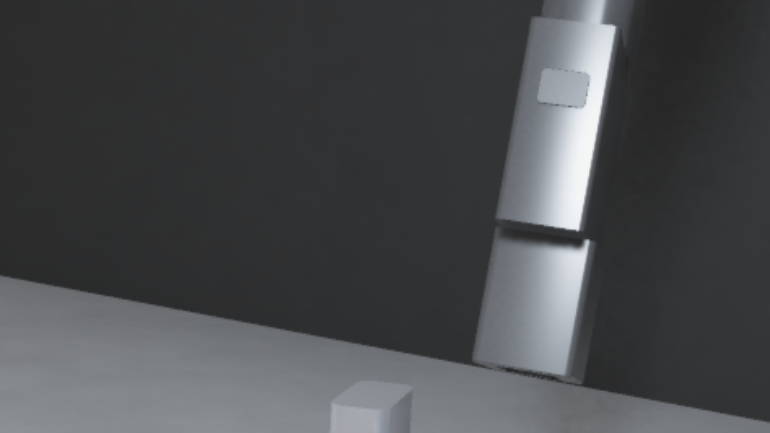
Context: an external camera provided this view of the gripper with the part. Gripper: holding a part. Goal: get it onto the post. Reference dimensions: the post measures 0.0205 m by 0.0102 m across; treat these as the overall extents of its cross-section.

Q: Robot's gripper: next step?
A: Swing the part's top 6° left and 13° to the near side, pivoting on its lower end. Shift the part 2.68 cm left and 0.84 cm to the near side. Then slide it straight on.
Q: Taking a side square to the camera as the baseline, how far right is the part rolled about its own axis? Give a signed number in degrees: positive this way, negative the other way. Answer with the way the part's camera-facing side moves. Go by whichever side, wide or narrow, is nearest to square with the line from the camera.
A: -7
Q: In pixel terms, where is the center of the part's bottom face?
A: [529, 373]
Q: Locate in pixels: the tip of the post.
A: [373, 394]
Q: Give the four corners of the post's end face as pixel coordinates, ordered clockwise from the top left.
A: [327, 404], [361, 379], [416, 385], [387, 411]
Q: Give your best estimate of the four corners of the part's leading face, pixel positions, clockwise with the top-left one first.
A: [470, 360], [571, 378], [583, 384], [493, 369]
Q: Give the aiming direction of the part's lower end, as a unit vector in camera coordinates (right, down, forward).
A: [-0.18, 0.98, 0.02]
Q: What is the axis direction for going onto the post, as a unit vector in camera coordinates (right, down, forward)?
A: [-0.06, 0.97, 0.24]
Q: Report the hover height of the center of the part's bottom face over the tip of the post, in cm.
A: 0.38 cm
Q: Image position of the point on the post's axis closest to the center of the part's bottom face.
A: [374, 372]
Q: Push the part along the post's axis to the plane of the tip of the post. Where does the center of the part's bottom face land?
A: [527, 394]
